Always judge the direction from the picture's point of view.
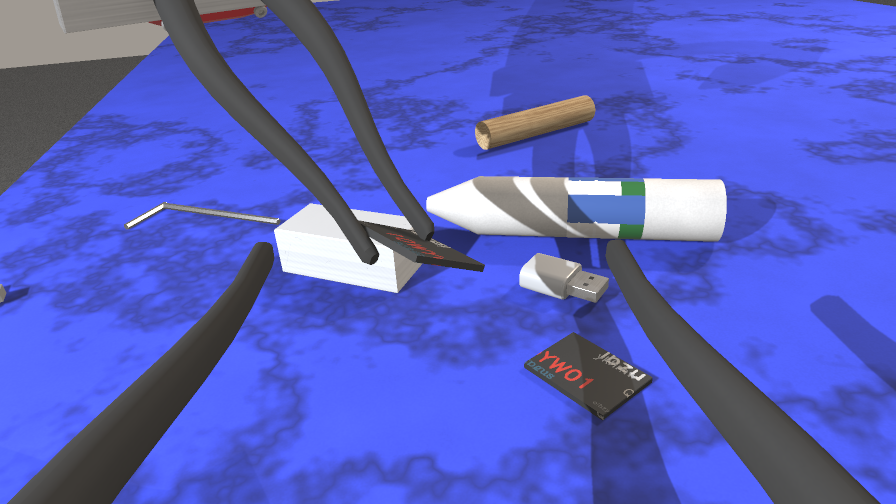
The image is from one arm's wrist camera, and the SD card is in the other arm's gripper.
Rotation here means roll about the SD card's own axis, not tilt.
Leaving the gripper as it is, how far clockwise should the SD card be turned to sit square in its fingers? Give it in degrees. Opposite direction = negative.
-28
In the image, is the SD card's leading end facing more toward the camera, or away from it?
Toward
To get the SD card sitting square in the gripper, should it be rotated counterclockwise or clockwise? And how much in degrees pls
Counterclockwise, 28°
